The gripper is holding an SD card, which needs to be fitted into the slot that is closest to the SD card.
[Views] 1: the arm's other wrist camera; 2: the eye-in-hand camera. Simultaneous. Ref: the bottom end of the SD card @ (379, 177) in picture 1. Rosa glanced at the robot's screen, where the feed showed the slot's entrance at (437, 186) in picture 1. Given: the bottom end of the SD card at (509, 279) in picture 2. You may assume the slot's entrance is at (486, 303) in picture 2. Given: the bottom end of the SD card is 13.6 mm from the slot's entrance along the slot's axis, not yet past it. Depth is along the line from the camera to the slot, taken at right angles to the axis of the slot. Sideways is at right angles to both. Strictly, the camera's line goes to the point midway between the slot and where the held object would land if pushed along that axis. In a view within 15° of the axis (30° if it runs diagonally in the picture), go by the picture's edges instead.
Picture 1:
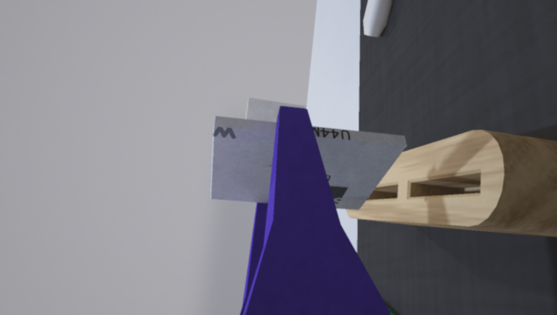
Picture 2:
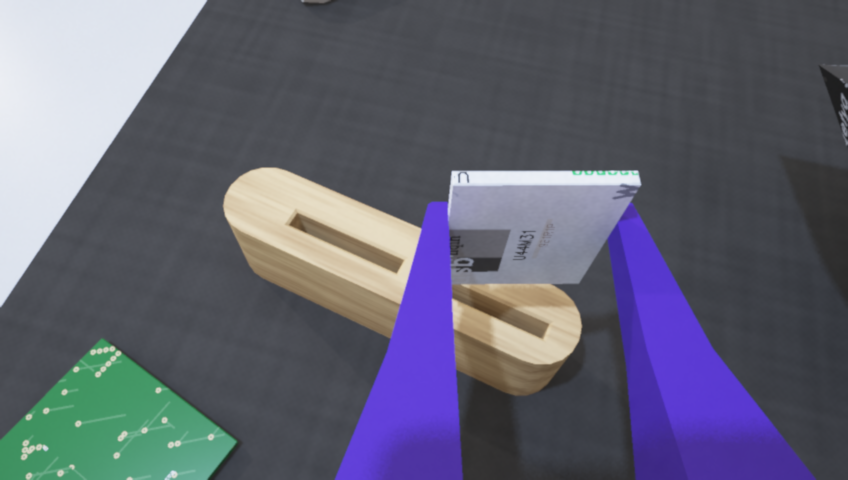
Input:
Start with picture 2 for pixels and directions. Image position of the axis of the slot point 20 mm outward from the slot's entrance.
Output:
(501, 255)
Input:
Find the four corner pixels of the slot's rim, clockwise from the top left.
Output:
(431, 270), (550, 323), (544, 338), (423, 284)
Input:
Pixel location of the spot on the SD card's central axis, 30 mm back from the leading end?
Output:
(543, 185)
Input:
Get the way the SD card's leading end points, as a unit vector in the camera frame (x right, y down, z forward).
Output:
[-0.02, 0.46, 0.89]
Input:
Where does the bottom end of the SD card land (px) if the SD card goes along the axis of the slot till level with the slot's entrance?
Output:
(498, 309)
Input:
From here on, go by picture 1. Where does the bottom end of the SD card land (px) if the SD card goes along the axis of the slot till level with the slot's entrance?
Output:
(445, 186)
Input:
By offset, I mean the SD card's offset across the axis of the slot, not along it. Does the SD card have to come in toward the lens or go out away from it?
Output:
out
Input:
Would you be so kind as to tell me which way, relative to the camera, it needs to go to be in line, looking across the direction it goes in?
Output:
Away from the camera
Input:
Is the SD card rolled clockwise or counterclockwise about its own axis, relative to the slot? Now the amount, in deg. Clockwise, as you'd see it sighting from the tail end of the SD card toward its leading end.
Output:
counterclockwise, 26°
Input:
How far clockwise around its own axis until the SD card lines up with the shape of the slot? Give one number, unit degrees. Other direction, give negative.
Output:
+26
